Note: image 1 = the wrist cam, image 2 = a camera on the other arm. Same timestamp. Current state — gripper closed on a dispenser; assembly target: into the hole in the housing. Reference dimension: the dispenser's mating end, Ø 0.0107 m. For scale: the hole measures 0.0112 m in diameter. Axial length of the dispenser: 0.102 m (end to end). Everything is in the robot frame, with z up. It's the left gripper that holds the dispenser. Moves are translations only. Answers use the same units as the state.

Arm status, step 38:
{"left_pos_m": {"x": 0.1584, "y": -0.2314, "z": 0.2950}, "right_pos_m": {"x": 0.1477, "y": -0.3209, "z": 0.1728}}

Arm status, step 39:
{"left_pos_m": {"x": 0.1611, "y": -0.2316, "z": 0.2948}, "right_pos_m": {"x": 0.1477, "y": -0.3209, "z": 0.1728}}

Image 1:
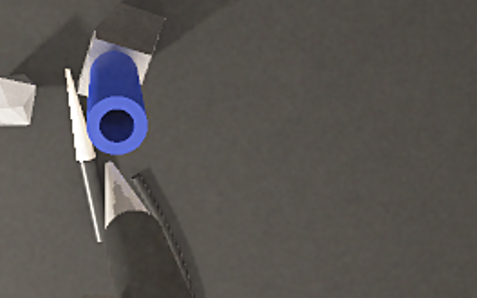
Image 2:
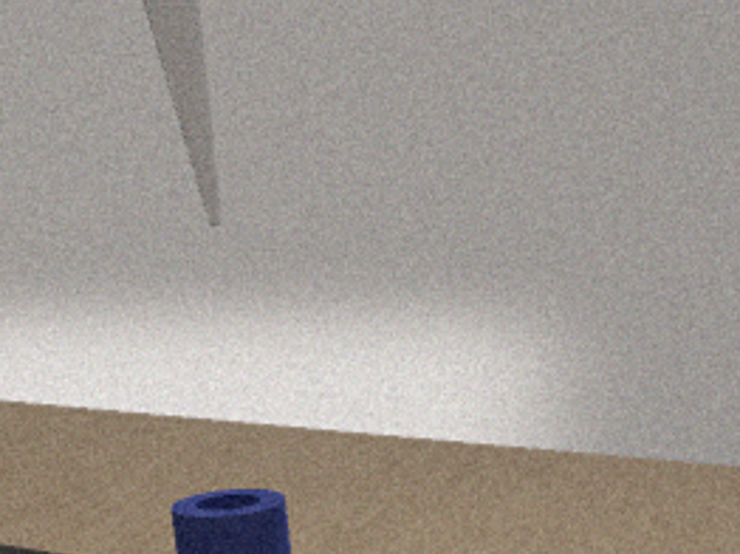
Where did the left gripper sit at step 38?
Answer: {"x": 0.1584, "y": -0.2314, "z": 0.2950}
